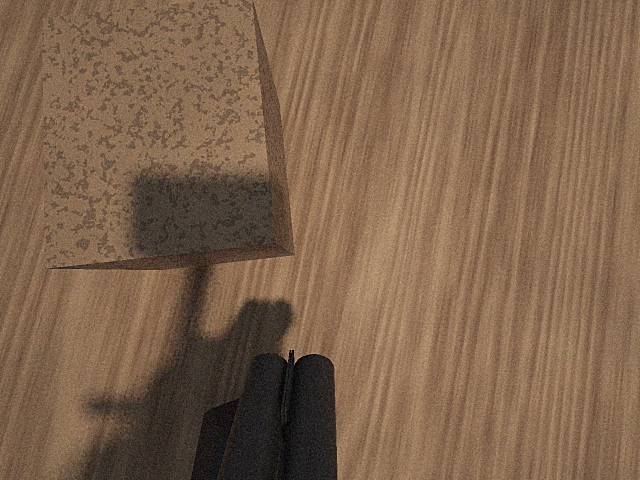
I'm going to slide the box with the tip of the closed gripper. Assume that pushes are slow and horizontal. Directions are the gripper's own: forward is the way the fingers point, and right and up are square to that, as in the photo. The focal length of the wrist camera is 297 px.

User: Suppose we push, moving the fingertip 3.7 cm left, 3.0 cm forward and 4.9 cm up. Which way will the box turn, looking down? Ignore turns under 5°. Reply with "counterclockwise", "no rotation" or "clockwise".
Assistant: no rotation
